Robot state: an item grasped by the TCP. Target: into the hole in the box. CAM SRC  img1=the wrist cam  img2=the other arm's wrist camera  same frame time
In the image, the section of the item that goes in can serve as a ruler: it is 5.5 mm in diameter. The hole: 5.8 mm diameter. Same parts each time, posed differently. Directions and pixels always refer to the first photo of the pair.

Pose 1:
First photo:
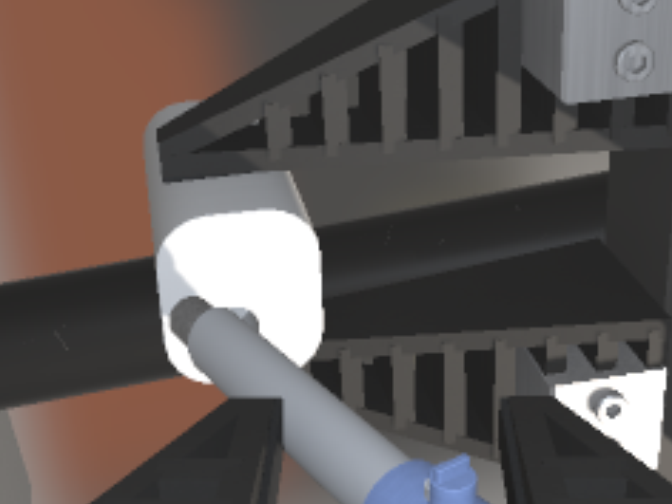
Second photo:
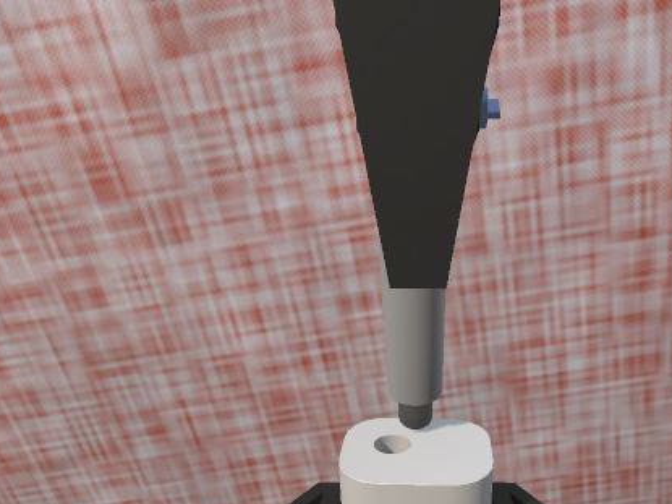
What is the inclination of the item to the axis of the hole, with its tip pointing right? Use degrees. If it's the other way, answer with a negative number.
-22
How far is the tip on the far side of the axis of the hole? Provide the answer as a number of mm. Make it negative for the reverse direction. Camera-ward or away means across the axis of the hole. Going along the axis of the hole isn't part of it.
-3.8
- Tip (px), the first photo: (188, 316)
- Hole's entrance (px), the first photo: (235, 327)
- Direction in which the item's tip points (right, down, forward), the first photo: [-0.56, -0.37, 0.74]
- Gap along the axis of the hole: 1.9 mm

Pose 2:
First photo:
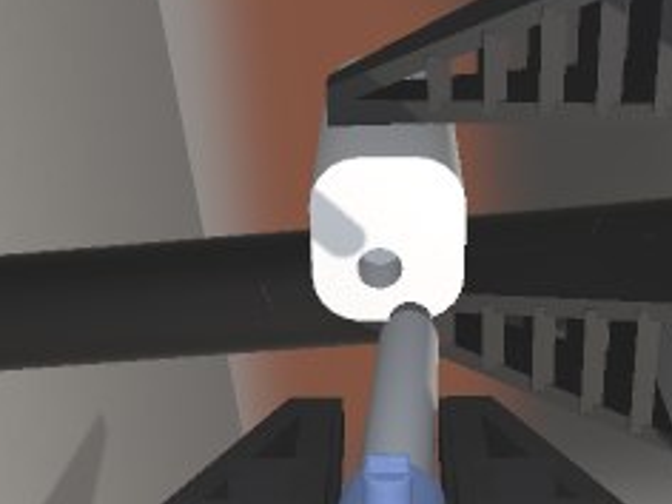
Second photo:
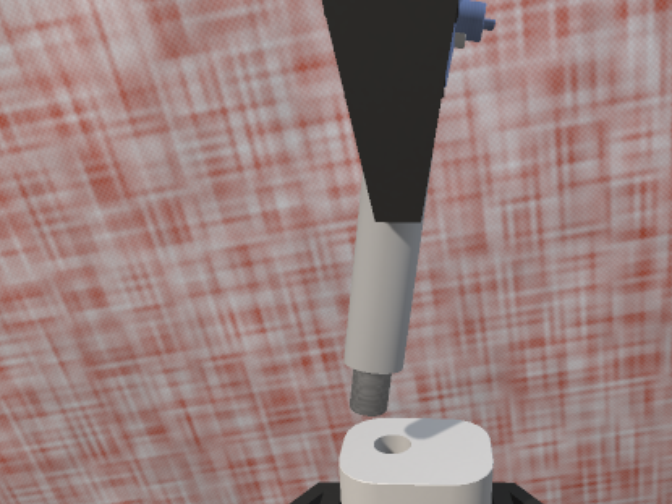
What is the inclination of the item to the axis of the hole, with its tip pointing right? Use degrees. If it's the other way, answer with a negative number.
3
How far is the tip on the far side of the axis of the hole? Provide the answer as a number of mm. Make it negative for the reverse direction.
3.2
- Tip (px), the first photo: (410, 321)
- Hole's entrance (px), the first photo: (379, 268)
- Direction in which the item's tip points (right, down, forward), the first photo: [0.07, -0.34, 0.94]
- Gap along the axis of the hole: 8.2 mm

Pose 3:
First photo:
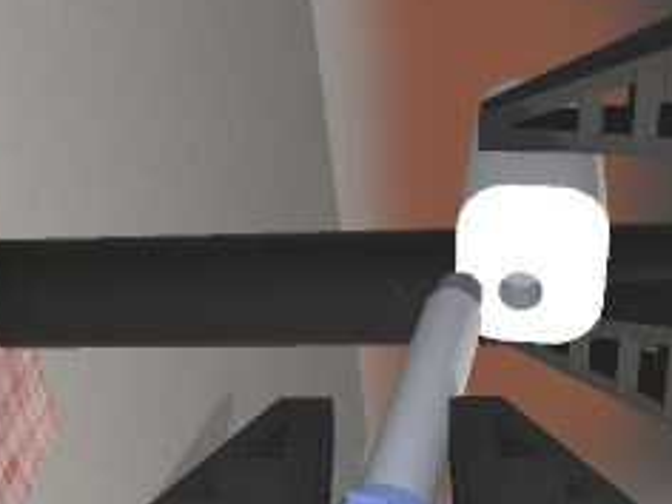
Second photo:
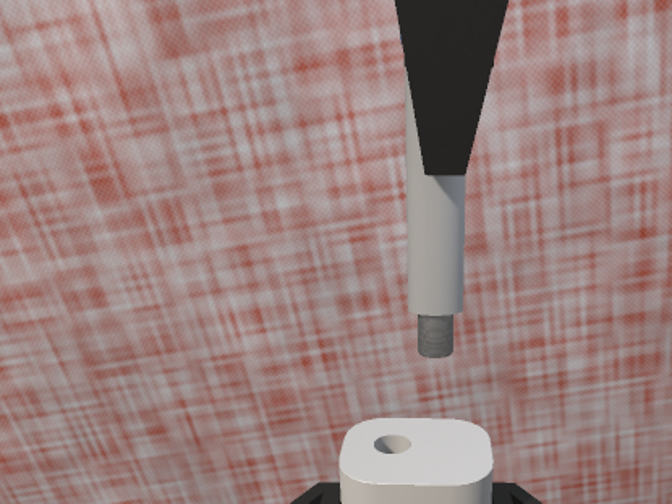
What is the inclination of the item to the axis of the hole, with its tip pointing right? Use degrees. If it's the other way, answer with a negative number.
5
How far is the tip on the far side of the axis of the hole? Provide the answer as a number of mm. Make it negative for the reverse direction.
-6.1
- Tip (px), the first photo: (461, 290)
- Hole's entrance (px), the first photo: (520, 291)
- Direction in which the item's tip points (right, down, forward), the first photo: [0.23, -0.48, 0.85]
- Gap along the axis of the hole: 12.4 mm

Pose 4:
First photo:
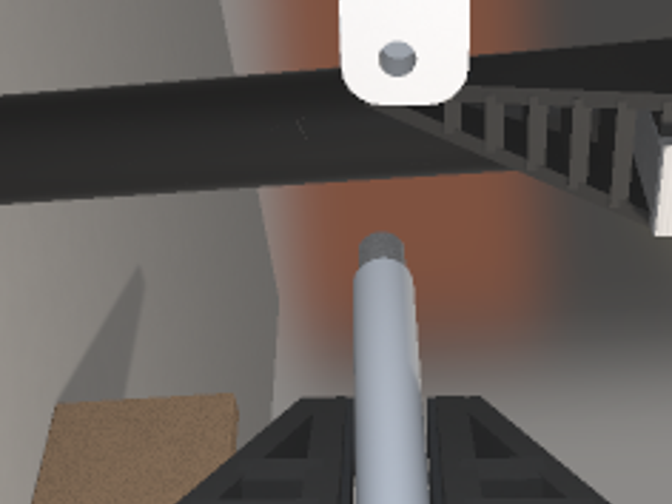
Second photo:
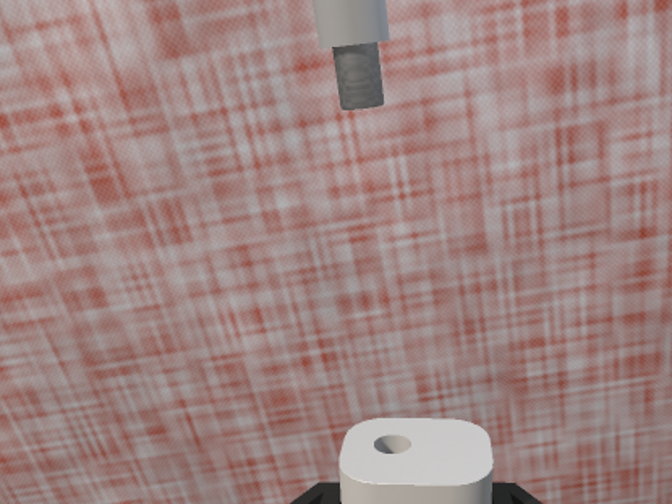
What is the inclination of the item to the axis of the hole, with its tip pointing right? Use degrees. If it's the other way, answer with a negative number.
-4
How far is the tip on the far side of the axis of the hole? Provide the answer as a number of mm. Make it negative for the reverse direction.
3.0
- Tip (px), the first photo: (381, 248)
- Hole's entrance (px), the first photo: (397, 59)
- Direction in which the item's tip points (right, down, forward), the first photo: [-0.02, -0.65, 0.76]
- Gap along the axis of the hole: 47.8 mm
